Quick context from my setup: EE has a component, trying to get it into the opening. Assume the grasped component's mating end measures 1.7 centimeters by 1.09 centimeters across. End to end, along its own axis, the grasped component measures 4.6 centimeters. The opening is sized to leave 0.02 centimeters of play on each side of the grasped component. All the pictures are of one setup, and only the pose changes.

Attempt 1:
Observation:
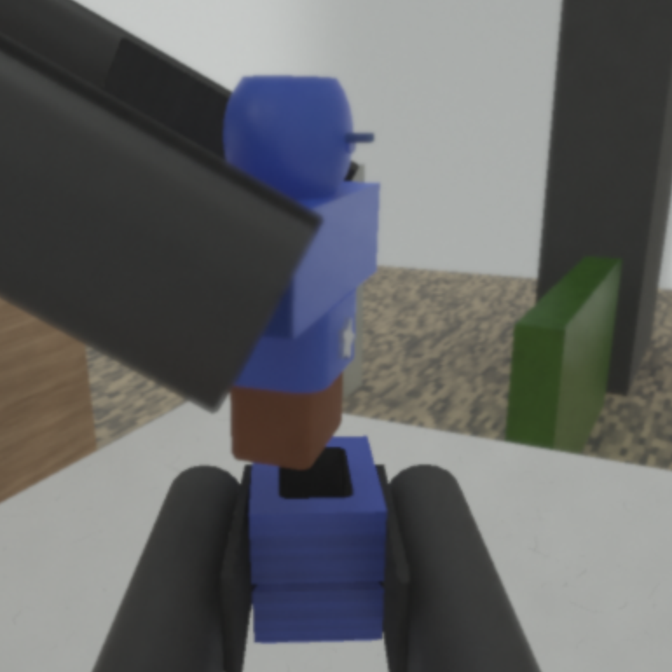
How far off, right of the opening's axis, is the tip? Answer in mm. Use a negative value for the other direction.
-4

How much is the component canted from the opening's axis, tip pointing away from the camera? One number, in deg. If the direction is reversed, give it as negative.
-2

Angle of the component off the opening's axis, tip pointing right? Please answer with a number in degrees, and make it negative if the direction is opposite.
-1

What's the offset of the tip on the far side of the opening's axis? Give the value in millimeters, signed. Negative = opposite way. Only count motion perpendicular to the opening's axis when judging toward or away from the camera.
-13

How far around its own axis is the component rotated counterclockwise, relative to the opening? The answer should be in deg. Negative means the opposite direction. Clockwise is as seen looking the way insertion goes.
-20
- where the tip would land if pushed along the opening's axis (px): (290, 513)

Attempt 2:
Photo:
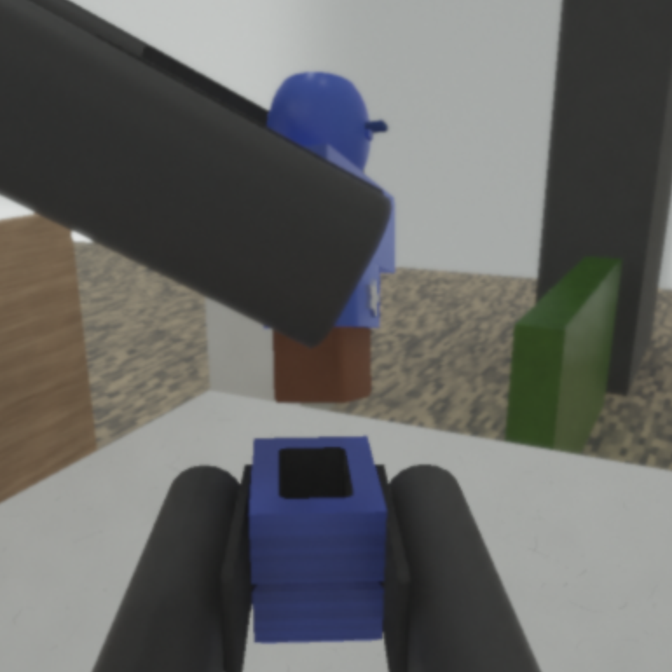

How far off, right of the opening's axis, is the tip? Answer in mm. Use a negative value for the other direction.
2

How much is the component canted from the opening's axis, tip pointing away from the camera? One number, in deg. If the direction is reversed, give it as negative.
-19

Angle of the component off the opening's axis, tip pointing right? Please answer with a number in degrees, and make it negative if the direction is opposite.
1

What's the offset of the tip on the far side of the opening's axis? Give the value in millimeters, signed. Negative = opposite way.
0

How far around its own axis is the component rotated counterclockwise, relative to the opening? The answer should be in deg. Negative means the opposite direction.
-20
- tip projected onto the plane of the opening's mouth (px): (324, 471)

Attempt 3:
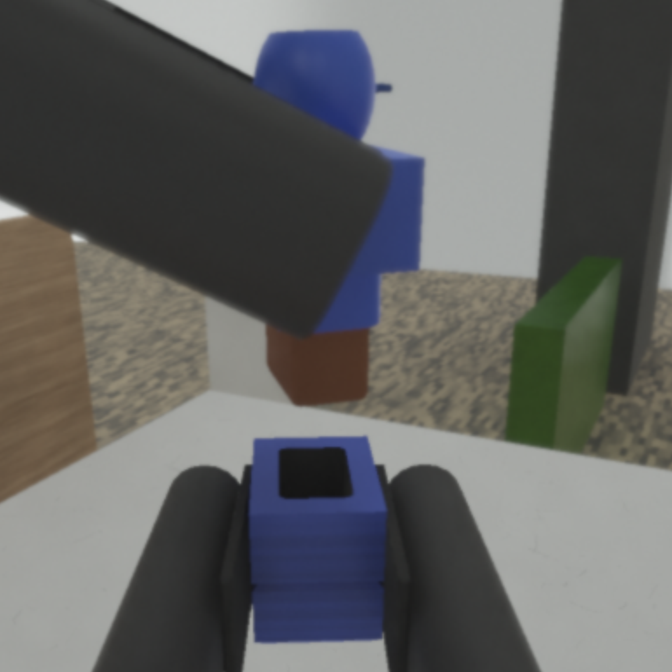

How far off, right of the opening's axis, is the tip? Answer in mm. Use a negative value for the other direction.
0

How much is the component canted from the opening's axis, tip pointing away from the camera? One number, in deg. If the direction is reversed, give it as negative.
0

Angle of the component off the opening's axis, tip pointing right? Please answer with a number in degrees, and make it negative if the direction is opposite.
0

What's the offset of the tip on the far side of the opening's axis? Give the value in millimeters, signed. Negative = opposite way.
-4

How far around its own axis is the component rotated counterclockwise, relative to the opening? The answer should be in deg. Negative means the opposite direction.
14
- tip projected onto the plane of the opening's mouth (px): (315, 483)

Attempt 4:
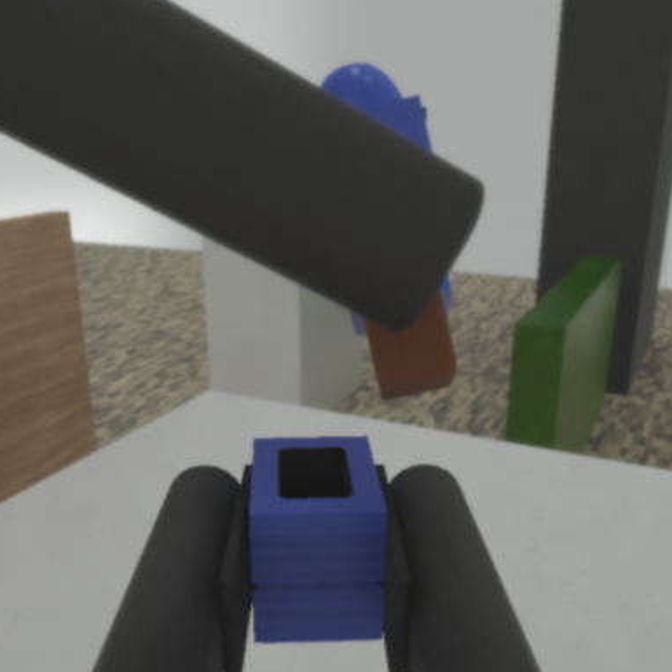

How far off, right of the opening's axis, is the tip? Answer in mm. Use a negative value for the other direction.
15

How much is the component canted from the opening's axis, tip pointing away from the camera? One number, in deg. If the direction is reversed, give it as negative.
-30

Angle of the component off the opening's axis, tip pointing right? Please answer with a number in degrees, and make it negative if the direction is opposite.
13

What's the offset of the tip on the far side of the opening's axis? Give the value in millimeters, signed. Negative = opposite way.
-5

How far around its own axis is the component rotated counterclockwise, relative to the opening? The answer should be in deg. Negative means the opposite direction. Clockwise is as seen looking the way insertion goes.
-6
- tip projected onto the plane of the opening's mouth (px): (412, 489)
